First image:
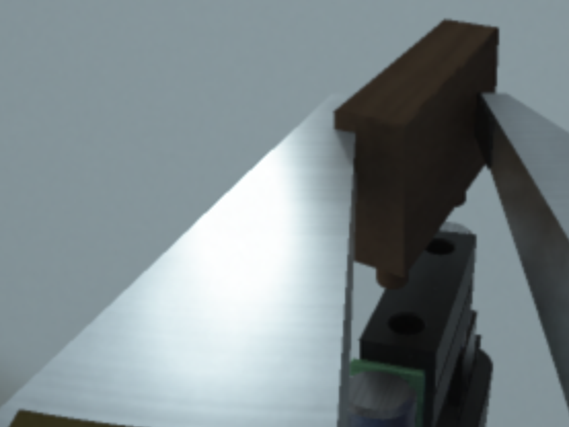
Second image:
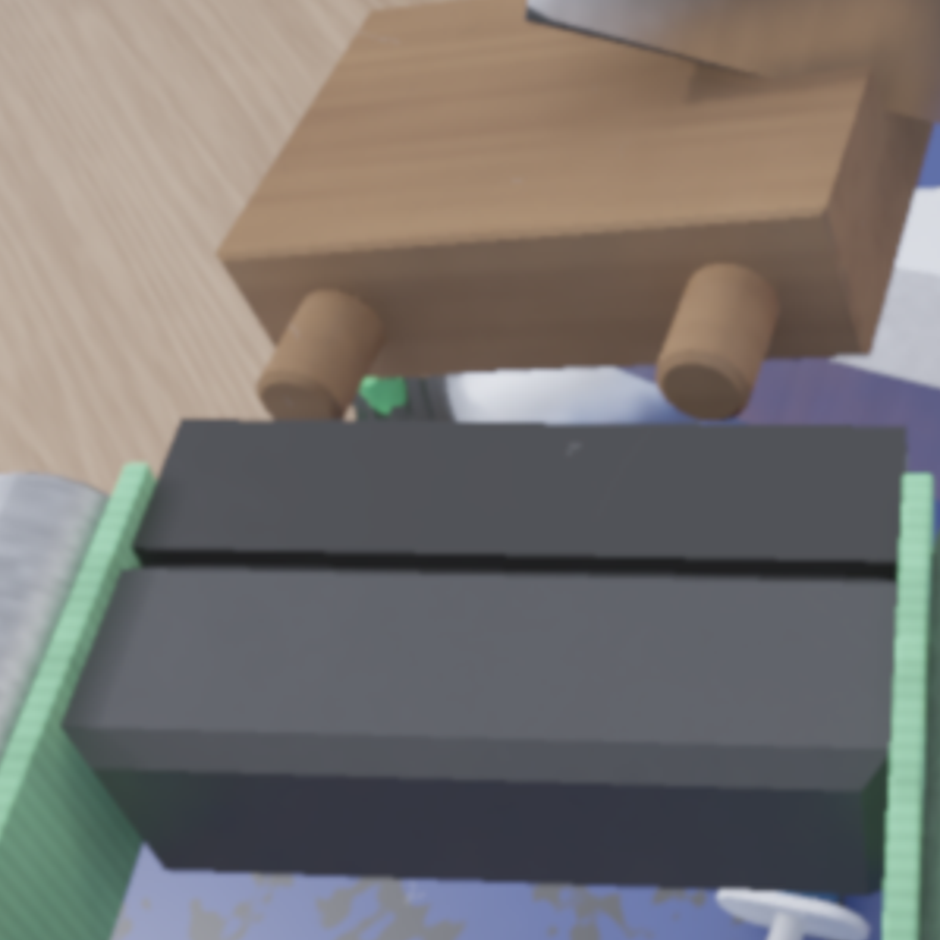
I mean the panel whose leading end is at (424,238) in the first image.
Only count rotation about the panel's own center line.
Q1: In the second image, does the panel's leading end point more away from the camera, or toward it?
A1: toward

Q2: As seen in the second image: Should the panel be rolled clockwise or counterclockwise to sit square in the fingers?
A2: clockwise
